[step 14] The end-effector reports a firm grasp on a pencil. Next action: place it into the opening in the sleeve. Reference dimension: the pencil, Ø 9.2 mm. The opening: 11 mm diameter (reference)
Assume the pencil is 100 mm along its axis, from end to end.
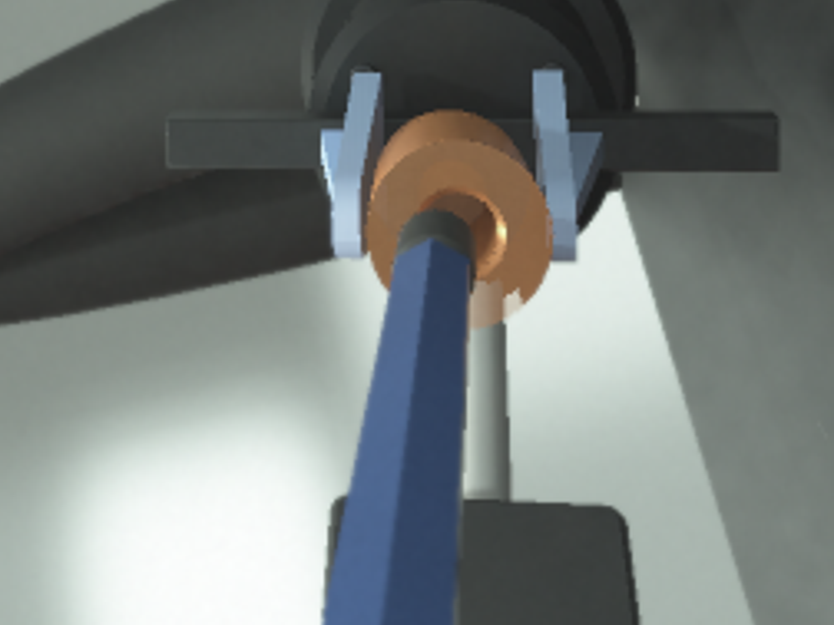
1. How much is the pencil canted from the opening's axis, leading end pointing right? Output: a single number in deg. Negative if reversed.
+4
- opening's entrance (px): (459, 234)

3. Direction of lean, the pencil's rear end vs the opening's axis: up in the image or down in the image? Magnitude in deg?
down, 8 degrees

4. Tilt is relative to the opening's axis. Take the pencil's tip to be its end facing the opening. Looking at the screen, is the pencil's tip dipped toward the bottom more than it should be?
No
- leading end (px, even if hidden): (437, 244)
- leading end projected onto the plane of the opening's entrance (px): (433, 202)

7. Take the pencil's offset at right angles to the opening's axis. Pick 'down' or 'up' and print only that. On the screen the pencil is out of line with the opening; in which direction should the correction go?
down
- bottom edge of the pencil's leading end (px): (437, 273)
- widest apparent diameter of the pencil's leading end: 62 px
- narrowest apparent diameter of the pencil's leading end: 58 px
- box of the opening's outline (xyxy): [419, 194, 499, 274]
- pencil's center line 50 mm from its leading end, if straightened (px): (450, 399)
